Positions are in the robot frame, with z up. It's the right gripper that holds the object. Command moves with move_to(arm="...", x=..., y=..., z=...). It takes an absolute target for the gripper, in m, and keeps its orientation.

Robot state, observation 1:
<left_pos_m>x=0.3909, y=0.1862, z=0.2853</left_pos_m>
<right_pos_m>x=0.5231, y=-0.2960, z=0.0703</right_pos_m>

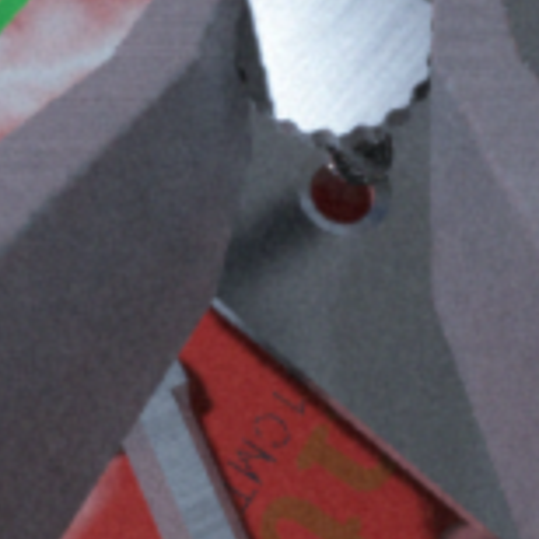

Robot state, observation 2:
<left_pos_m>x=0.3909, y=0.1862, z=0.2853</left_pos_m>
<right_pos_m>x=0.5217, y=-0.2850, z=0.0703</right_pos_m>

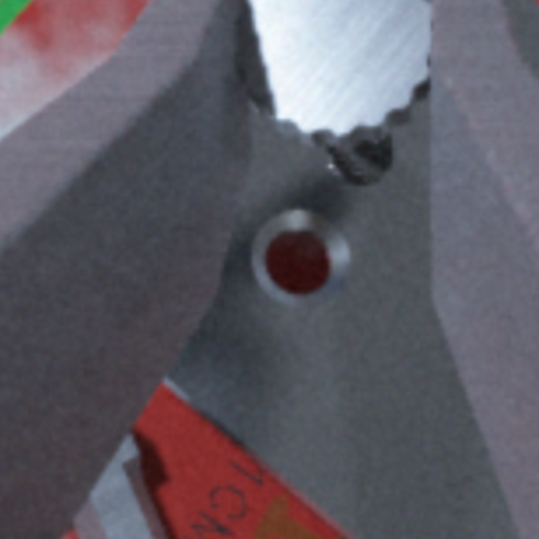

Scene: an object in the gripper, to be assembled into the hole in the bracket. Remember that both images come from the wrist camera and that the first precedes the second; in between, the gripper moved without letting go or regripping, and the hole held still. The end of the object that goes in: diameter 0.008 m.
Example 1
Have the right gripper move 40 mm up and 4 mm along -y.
move_to(arm="right", x=0.5217, y=-0.2890, z=0.1103)
